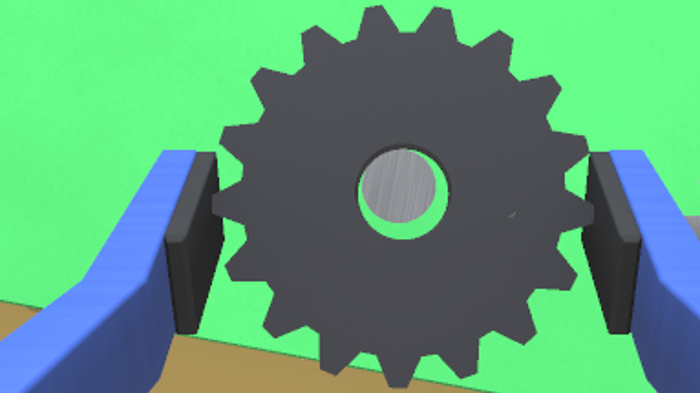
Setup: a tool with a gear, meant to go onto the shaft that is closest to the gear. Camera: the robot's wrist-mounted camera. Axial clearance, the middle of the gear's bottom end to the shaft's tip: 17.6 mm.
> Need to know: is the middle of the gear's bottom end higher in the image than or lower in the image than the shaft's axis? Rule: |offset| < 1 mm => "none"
Lower

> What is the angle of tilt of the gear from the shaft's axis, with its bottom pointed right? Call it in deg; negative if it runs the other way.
0
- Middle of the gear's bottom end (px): (403, 194)
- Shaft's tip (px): (398, 185)
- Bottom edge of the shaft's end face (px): (398, 223)
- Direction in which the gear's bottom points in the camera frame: [0.00, 0.11, 0.99]
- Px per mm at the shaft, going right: 7.2
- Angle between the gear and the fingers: 33 degrees
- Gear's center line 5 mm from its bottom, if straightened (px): (403, 192)
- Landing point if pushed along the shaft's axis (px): (403, 197)
